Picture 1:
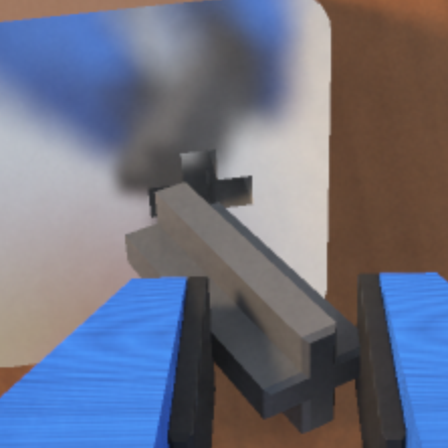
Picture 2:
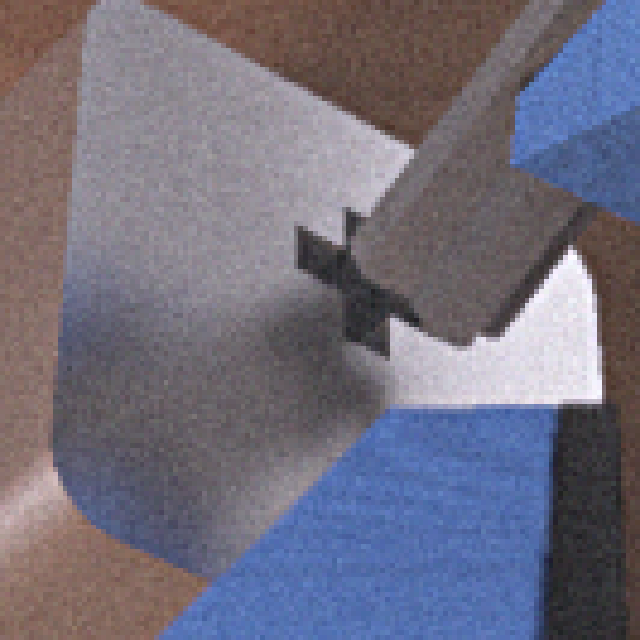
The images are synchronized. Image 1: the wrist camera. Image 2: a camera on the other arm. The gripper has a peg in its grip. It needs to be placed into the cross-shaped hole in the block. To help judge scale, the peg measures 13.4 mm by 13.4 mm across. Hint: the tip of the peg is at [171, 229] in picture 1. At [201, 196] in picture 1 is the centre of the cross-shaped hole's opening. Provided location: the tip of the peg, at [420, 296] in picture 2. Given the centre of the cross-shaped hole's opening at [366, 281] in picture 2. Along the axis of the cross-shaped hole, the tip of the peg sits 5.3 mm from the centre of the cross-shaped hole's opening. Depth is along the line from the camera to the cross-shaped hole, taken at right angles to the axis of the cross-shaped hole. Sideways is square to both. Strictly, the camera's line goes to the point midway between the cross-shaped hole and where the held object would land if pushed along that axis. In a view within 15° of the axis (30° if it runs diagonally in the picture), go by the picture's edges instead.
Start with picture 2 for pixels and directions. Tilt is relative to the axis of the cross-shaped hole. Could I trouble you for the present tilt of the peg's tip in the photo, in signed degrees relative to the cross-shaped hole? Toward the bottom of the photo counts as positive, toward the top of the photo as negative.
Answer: +12°
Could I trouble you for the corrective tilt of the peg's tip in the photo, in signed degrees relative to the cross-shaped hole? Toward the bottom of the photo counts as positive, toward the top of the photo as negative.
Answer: -12°
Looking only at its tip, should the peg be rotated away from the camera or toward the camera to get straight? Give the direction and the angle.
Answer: Away from the camera, 16°
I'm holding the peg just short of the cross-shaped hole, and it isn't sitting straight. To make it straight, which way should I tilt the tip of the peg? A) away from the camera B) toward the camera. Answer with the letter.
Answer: A
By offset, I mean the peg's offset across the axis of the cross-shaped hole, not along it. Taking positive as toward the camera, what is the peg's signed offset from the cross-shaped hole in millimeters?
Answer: +3.3 mm
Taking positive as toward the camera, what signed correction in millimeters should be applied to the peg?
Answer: -3.3 mm
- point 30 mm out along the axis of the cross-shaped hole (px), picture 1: [243, 344]
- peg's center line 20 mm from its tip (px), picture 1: [253, 313]
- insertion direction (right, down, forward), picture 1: [-0.17, -0.54, 0.82]
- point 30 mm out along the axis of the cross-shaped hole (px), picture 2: [623, 65]
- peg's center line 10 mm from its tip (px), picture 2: [497, 196]
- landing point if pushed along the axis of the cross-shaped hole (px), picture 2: [376, 332]
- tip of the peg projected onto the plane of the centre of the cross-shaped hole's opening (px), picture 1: [166, 207]
